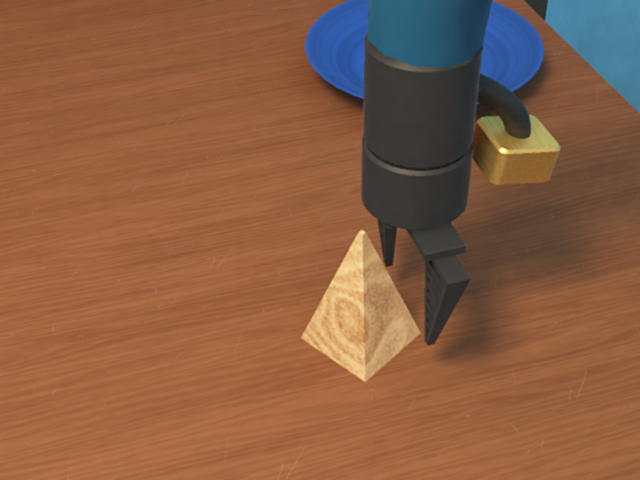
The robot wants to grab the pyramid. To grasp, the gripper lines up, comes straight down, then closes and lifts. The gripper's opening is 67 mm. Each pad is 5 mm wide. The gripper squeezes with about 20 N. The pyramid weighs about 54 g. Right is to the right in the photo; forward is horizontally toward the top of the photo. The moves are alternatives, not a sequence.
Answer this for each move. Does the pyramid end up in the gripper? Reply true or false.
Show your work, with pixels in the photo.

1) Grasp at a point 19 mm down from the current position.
Open fingertips: [388, 287] and [426, 360]
Their height above the table: 7 mm
Way in: clear.
The fingers overlap it by 17 mm from their tips.
They meet a corner or a slope.
That's too steep for friction to hold.
Answer: false

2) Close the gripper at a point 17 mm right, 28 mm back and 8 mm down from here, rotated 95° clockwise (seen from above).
Open fingertips: [384, 352] and [490, 333]
Their height above the table: 18 mm
Way in: clear.
Between the pads: nothing. They close 9 mm to the side of it.
Answer: false
